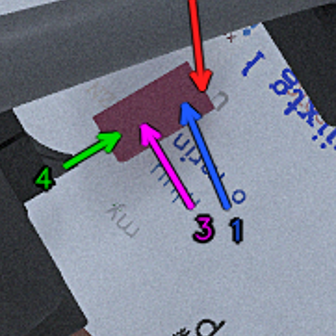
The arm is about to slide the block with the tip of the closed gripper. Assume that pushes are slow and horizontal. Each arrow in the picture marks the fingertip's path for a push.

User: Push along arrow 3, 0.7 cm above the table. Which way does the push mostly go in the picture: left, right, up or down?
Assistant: up

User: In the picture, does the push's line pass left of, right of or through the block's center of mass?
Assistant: Left of it

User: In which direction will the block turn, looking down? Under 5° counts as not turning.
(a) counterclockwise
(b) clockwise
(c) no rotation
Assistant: b
